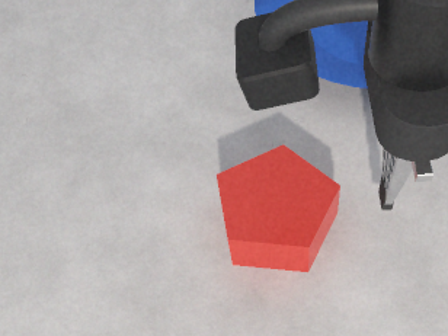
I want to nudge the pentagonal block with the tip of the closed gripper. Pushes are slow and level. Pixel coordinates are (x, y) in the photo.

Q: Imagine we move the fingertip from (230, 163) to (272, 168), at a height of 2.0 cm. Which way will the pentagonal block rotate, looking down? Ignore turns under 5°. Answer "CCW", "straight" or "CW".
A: CW
